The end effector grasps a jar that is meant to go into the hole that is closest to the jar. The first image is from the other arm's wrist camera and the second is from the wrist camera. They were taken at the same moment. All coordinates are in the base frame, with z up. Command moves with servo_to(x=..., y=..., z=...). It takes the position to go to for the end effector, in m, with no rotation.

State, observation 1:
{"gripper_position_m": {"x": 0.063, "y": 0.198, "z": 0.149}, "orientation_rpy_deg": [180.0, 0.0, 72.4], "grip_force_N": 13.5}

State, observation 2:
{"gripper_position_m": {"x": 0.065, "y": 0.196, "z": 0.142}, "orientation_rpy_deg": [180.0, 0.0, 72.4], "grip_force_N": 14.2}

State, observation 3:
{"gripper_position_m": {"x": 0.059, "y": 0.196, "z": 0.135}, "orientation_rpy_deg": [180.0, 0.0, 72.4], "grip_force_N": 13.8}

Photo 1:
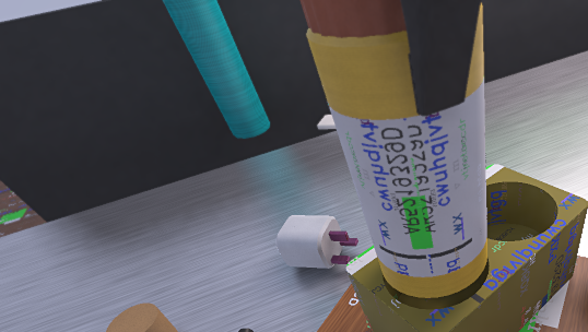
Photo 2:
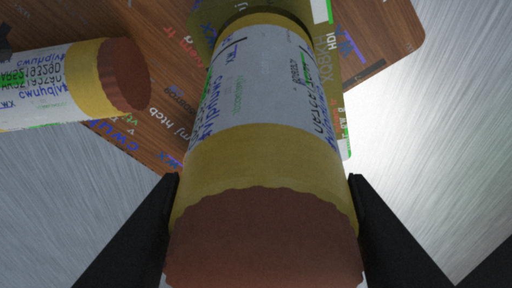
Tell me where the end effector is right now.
{"x": 0.059, "y": 0.196, "z": 0.135}
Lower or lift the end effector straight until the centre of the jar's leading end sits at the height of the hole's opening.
servo_to(x=0.059, y=0.196, z=0.128)
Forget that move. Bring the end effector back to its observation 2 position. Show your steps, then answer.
Now at {"x": 0.059, "y": 0.196, "z": 0.135}
Move by {"x": 0.006, "y": 0.000, "z": 0.007}
x: 0.059 + 0.006 = 0.065
y: 0.196 + 0.000 = 0.196
z: 0.135 + 0.007 = 0.142
Answer: servo_to(x=0.065, y=0.196, z=0.142)
